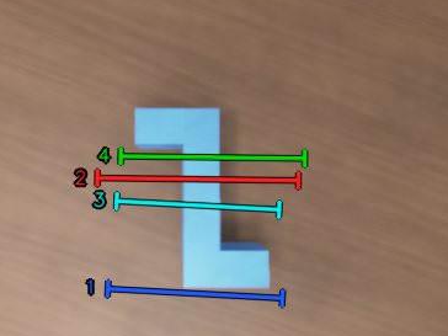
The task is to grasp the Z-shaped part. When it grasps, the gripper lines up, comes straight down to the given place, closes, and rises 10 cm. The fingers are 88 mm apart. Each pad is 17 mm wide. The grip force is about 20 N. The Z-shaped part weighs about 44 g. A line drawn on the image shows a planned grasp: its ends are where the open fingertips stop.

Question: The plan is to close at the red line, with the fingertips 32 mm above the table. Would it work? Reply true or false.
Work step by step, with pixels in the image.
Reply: Open fingertips: (97, 178) and (298, 180)
Way in: clear.
Between the pads: nothing. They close 8 mm short of it.
Answer: false
